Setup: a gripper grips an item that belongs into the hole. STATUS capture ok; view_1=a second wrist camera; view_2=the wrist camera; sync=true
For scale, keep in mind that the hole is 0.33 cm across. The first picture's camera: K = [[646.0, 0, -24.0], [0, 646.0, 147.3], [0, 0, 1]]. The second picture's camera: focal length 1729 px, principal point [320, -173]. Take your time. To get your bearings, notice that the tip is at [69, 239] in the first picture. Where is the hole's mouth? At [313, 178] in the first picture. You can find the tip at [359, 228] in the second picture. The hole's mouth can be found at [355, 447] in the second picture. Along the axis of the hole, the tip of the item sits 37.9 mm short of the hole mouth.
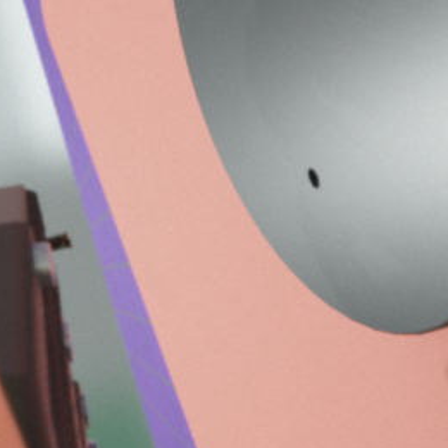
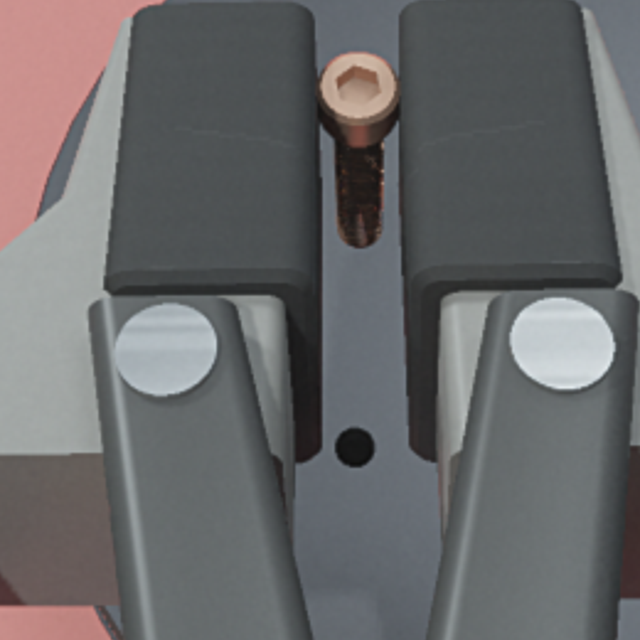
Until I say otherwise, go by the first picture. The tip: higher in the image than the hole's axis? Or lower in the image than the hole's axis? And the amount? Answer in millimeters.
1 mm higher
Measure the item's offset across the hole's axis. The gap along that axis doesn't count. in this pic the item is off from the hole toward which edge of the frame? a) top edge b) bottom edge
a
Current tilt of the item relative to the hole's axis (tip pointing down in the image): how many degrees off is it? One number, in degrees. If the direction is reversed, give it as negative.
0
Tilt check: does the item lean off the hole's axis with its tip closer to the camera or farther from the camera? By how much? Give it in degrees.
0°
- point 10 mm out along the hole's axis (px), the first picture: [248, 195]
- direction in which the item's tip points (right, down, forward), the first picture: [0.96, -0.26, -0.03]
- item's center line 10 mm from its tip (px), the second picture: [359, 149]
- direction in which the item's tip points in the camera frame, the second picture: [0.02, 0.64, 0.77]
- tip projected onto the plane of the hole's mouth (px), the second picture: [364, 445]
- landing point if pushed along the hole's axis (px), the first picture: [313, 174]
